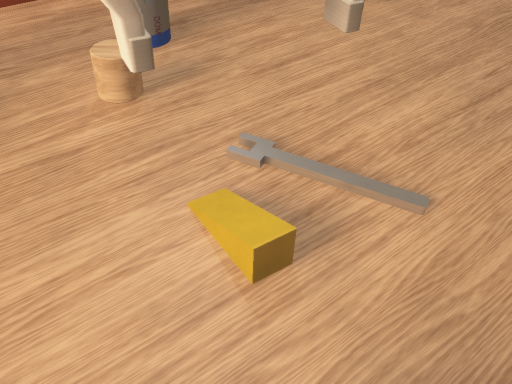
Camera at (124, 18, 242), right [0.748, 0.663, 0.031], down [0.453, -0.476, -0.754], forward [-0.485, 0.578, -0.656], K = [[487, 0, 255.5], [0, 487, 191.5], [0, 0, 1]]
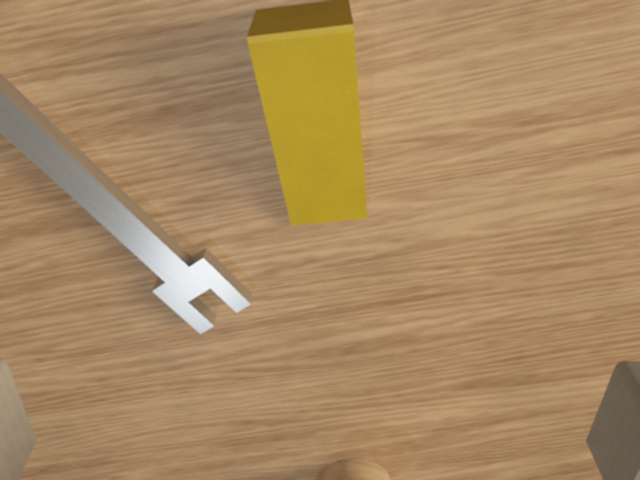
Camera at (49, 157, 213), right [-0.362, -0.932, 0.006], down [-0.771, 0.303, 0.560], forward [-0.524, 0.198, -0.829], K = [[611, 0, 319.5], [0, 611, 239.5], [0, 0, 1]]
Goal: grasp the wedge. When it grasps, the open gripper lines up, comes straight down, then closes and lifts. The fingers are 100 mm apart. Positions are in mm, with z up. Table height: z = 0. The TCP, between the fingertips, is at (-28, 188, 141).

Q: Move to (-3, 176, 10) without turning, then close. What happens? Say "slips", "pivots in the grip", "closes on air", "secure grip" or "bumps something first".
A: secure grip

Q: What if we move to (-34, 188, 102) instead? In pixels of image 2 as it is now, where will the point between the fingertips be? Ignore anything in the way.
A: (323, 289)

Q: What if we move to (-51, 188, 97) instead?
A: (347, 325)
